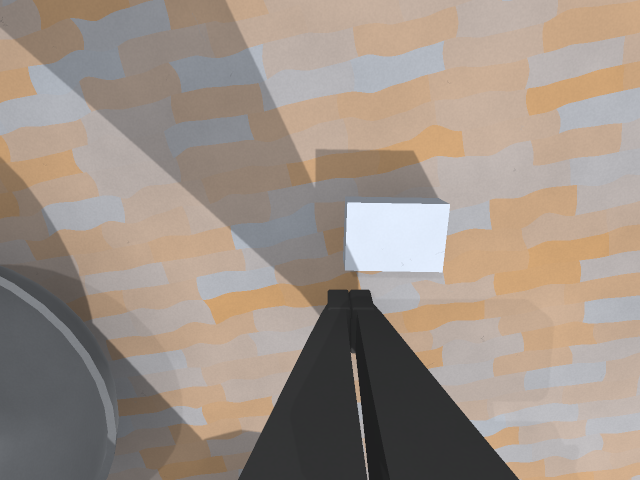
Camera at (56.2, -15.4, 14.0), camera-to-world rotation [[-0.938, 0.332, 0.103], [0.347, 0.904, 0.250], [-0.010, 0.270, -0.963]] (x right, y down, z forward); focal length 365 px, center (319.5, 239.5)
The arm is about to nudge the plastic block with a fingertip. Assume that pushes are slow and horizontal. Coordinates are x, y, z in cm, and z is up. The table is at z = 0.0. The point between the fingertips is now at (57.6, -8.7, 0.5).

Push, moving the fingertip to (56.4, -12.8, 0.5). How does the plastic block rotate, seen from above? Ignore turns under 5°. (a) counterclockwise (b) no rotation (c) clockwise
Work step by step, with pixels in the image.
The push goes from (348, 311) to (342, 206).
In the image, it goes mostly up.
The center of mass is at (392, 233).
The push's line passes left of the center of mass.
Pushing up, left of the center of mass, turns it clockwise.
Answer: c
